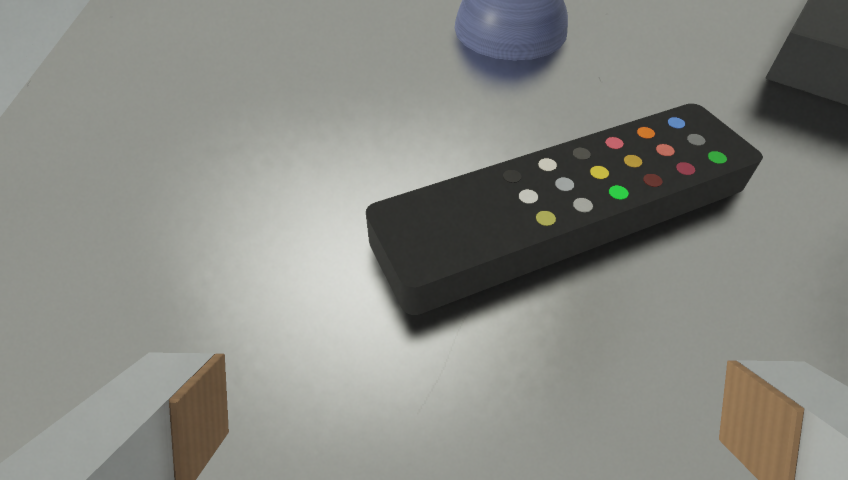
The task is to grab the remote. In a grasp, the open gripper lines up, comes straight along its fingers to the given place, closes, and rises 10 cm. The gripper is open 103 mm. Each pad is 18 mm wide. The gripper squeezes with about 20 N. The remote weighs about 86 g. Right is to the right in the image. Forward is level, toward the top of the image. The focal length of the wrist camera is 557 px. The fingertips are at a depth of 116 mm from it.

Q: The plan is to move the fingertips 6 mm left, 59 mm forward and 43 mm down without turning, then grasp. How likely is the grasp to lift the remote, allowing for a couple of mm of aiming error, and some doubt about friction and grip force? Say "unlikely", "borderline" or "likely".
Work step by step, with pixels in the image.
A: Open fingertips: [282, 282] and [589, 286]
Their height above the table: 12 mm
Way in: clear.
The fingers overlap it by 6 mm from their tips.
They meet a corner or a slope.
That's too steep for friction to hold.
Answer: unlikely
